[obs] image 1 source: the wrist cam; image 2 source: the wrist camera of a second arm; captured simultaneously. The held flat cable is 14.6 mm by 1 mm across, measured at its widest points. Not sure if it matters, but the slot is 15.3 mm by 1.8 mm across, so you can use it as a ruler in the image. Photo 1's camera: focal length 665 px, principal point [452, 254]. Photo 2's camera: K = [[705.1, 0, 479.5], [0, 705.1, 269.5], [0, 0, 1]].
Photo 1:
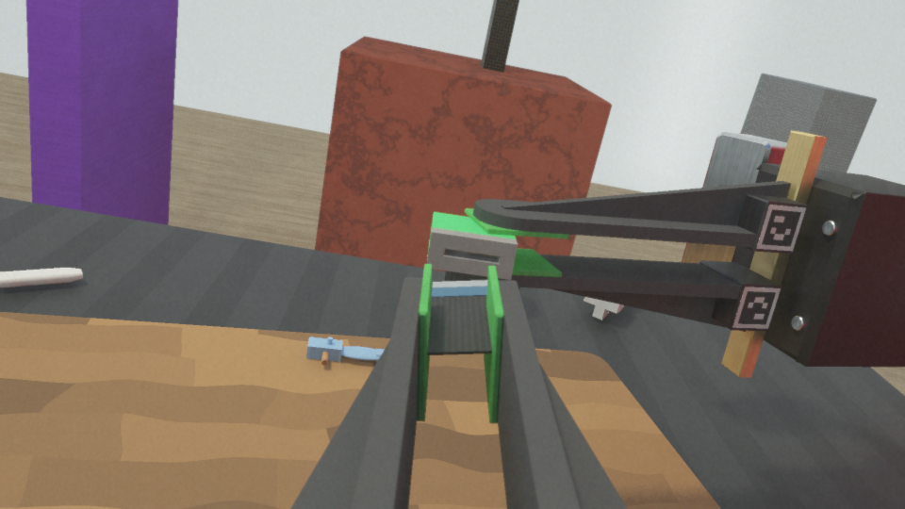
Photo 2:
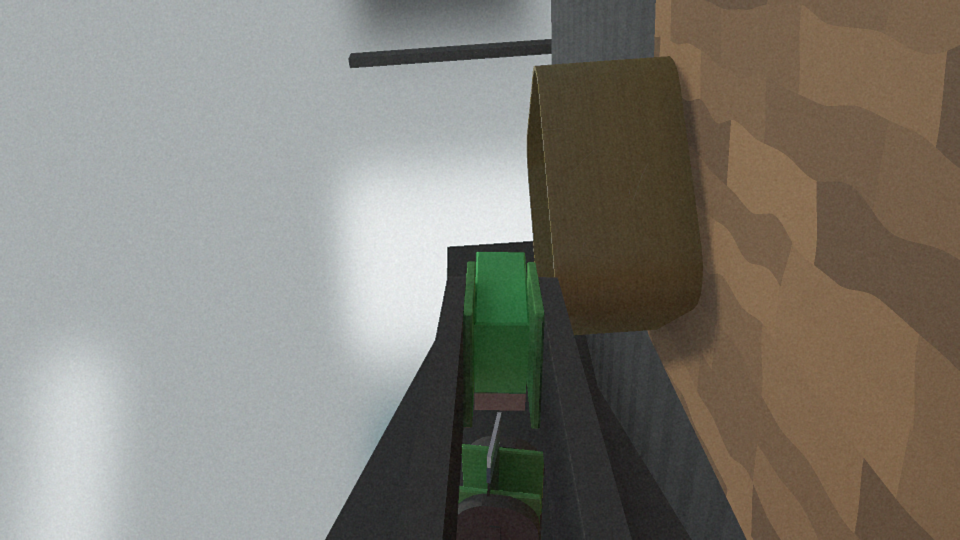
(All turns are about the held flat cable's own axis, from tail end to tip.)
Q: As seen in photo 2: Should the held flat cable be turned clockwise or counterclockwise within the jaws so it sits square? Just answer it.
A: counterclockwise
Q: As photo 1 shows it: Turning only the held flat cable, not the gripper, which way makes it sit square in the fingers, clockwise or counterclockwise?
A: clockwise
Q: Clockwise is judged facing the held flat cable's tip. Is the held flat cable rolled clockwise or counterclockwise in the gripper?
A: clockwise
